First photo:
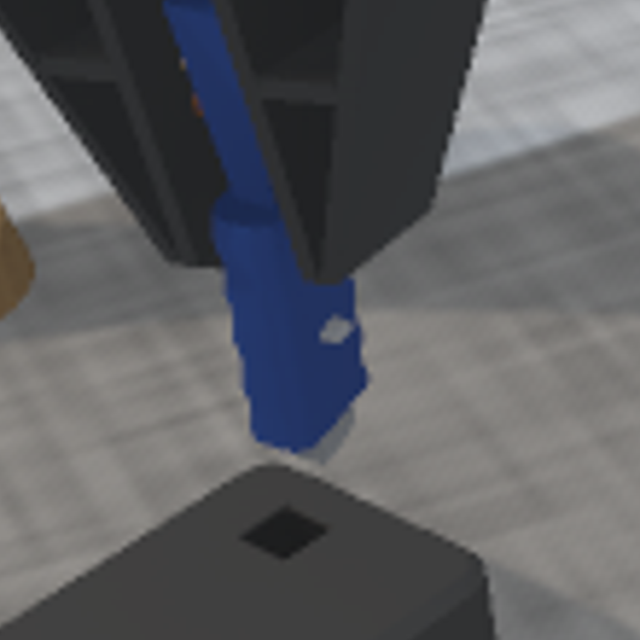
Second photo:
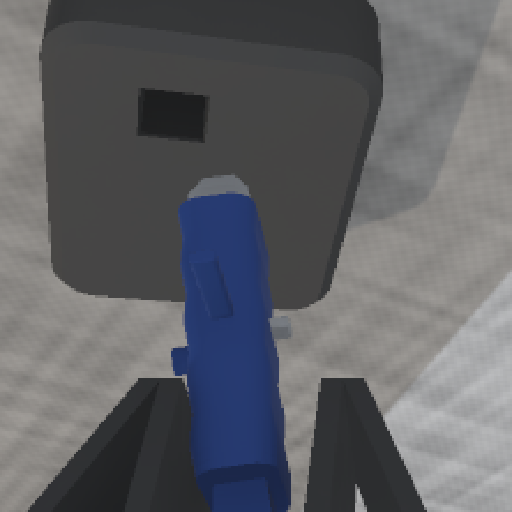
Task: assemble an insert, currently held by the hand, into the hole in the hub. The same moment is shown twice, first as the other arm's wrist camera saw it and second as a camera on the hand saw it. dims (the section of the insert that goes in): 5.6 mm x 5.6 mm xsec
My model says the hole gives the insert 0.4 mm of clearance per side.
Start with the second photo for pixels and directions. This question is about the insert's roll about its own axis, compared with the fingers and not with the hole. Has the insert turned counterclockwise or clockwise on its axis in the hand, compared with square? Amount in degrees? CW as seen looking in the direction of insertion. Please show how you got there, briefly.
Across its tip, its midline runs from x=205, y=187 to x=236, y=183
Square in the fingers, that would run from x=206, y=187 to x=236, y=183
So it's rolled about 1° clockwise
=> clockwise, 1 deg
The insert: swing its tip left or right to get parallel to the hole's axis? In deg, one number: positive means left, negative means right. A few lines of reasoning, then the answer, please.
Tip at x=221, y=185
30 mm back along its center line: x=243, y=476
If it were straight, that would be at x=207, y=466
The difference has a component of 38.1 px right
At about 12.54 px/mm, that's 38.1 / 12.54 = 3.0 mm
Its tail end leans asin(3.0 / 30) = 6° that way, so its tip points left
=> -6
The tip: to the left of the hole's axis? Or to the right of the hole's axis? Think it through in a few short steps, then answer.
Tip at x=221, y=185, hole at x=173, y=116
Gap along the axis ≈ 10.5 mm
Pushed straight in, it lands at x=224, y=107
Its miss has a component of 51.2 px right
Scale that way ≈ 10.13 px/mm
Offset = 51.2 / 10.13 = 5.1 mm
=> right
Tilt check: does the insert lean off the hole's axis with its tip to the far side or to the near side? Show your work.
Tip at x=221, y=185
30 mm back along its center line: x=243, y=476
If it were straight, that would be at x=207, y=466
The difference has a component of 12.1 px to the far side
At about 5.74 px/mm, that's 12.1 / 5.74 = 2.1 mm
Its tail end leans asin(2.1 / 30) = 4° that way, so its tip points to the near side
=> near side
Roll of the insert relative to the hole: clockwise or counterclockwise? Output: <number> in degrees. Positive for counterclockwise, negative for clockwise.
14
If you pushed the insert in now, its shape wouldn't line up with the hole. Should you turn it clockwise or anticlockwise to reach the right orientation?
Turn it clockwise.
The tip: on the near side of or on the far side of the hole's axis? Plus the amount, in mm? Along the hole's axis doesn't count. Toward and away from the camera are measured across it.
near side, 1.9 mm
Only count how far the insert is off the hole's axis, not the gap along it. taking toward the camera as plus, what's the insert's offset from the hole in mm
+1.9 mm
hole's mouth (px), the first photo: x=285, y=532
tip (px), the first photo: x=319, y=452
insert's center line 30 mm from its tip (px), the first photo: x=275, y=199
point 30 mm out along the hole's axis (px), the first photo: x=232, y=272
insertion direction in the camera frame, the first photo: [0.01, 0.77, 0.64]
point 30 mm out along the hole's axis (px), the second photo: x=151, y=365
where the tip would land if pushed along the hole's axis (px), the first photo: x=336, y=539
